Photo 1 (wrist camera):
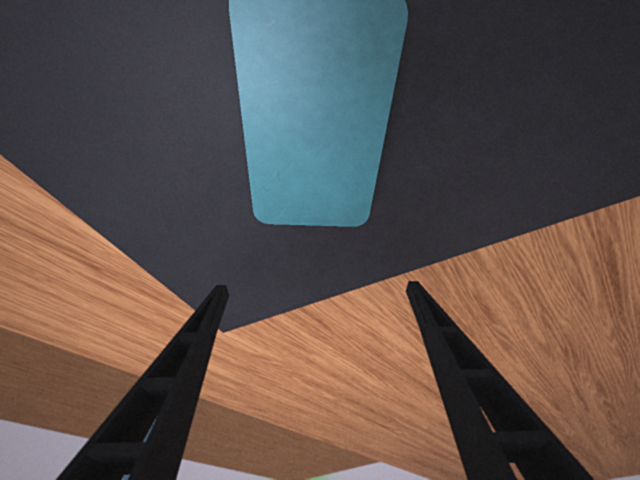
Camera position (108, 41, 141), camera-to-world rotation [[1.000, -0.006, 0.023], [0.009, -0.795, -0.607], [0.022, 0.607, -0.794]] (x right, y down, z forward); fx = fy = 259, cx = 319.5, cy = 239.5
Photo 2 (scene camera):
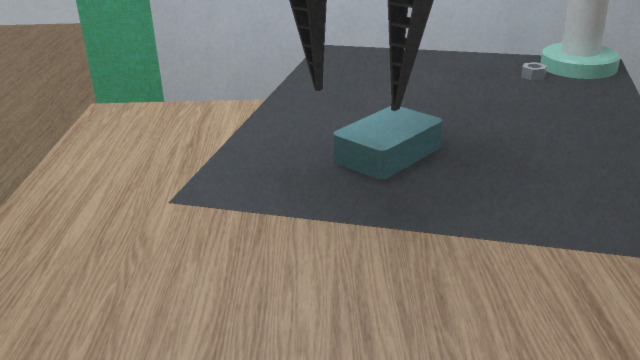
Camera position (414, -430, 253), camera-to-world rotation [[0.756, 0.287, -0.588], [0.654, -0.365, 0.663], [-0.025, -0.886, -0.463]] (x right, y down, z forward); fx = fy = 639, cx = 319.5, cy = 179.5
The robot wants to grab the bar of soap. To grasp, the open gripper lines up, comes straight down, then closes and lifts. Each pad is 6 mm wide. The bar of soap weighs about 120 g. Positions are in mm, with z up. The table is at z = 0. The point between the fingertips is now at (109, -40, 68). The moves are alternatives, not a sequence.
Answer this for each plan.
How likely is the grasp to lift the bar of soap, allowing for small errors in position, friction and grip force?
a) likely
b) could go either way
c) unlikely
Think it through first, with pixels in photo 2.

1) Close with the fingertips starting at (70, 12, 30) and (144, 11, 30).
Open fingertips: (356, 113) and (422, 132)
Their height above the table: 30 mm
Way in: clear.
Between the pads: nothing. They close 3 mm short of it.
Answer: c

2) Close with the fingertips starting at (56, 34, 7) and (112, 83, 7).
Open fingertips: (359, 125) and (434, 123)
Their height above the table: 7 mm
Way in: clear.
The fingers overlap it by 20 mm from their tips.
They meet a corner or a slope.
That's too steep for friction to hold.
Answer: c
